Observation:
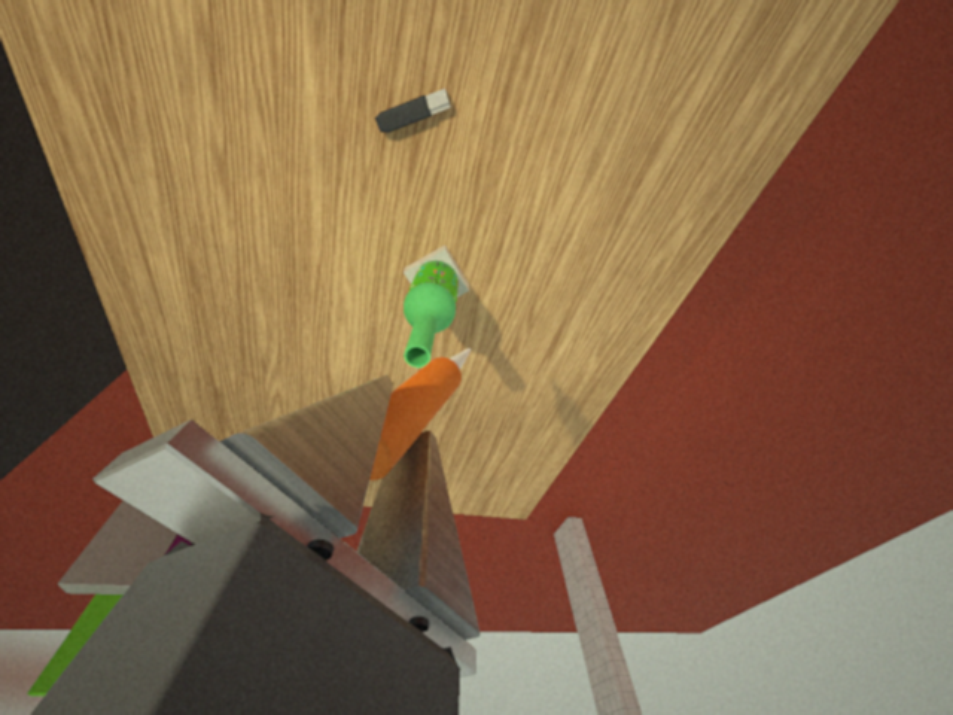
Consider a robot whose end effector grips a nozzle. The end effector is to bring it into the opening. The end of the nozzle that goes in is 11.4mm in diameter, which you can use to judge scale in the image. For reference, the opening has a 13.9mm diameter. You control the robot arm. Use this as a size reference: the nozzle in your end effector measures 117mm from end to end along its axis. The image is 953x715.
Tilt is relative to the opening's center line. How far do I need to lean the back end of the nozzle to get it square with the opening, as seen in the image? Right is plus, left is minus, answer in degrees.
17°

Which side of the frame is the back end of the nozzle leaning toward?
Left

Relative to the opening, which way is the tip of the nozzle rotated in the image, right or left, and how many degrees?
Right, 17 degrees

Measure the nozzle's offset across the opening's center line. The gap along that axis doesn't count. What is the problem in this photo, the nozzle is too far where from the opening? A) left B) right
B

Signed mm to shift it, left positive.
31.1 mm

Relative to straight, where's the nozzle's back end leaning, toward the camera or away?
It's leaning toward the camera.

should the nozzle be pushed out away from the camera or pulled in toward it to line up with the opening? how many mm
pushed out away from the camera, 10.5 mm

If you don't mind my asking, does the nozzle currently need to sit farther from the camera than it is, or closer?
farther

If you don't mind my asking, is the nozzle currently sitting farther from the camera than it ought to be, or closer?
closer
